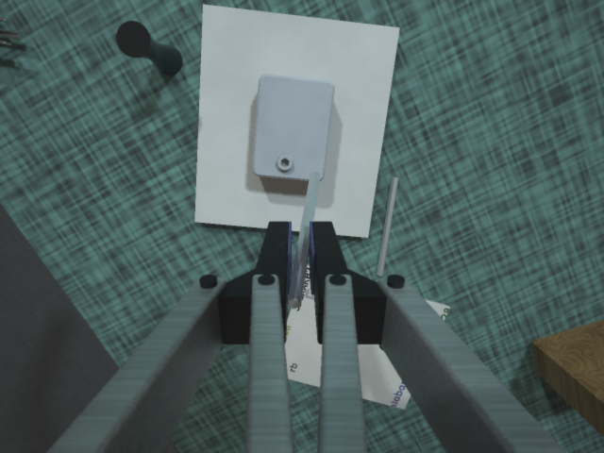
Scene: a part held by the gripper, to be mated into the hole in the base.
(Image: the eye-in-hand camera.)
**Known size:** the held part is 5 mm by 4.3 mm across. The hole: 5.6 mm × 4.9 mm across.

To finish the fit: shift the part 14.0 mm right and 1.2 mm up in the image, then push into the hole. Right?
Not yet. That move goes the wrong way. Swing the part's back end 8.5° right and 25.7° up in the image, pivoting on its tip. Roll it 5.4° clockwise, as seen from its back end. Shift the part 14.0 mm left and 1.2 mm up in the image. Then guide it straight in.

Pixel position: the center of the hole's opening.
(284, 162)

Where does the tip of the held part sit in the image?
(315, 175)

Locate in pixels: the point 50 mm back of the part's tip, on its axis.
(303, 249)

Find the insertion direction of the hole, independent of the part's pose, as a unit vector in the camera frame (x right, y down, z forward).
[-0.03, -0.24, 0.97]

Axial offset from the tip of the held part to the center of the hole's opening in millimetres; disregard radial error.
Can't tell exactly from nearly end-on: about 38 to 62 mm. A side view would help.

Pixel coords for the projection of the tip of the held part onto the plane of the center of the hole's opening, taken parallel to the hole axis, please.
(308, 164)
